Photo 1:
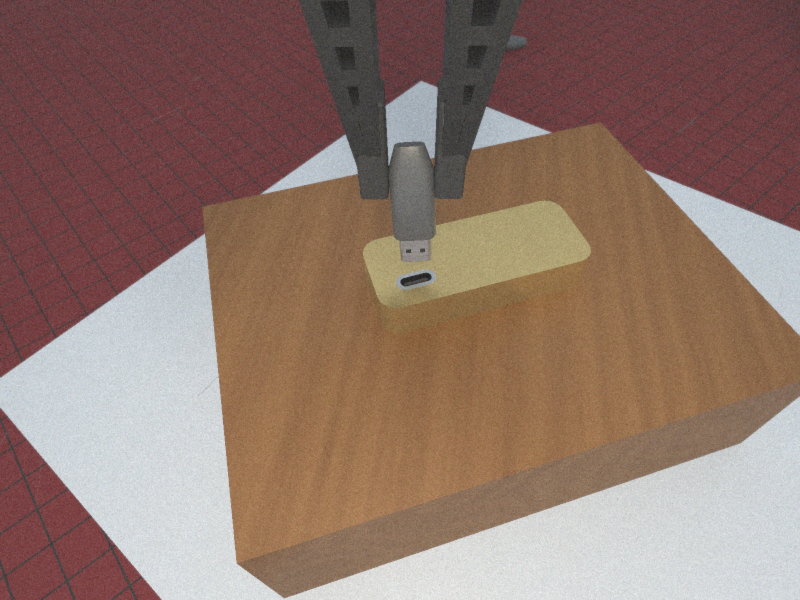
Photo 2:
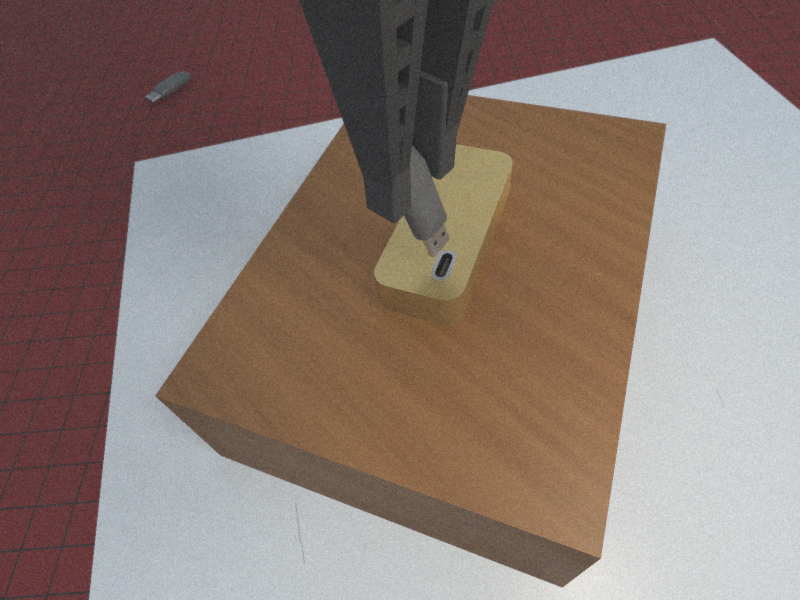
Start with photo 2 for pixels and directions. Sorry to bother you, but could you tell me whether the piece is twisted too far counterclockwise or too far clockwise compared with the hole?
Clockwise

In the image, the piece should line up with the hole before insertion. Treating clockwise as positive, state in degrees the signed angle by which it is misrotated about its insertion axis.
+17°

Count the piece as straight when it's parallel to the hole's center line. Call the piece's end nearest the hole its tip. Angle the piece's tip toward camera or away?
away

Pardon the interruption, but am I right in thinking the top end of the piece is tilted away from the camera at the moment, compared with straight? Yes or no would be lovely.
Yes

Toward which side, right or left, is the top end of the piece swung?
left

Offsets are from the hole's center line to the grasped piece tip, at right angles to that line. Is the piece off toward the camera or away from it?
away

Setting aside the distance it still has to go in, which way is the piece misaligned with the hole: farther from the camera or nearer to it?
Farther

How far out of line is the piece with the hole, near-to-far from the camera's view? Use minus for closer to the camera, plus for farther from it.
+1 mm

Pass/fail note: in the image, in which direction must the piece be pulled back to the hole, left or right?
Right

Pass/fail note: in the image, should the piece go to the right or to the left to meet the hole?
To the right
